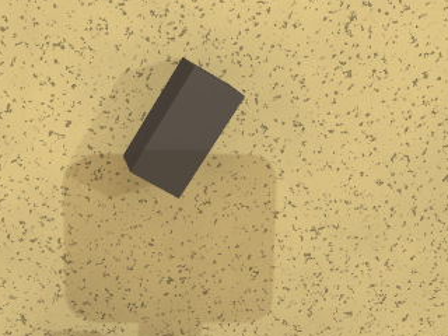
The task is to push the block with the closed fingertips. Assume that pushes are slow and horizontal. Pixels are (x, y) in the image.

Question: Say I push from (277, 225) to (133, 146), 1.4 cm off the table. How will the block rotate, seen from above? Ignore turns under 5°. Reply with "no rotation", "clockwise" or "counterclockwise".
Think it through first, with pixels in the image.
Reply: In the image, it goes mostly left.
The center of mass is at (180, 127).
The push's line passes below the center of mass.
Pushing left, below the center of mass, turns it clockwise.
Answer: clockwise
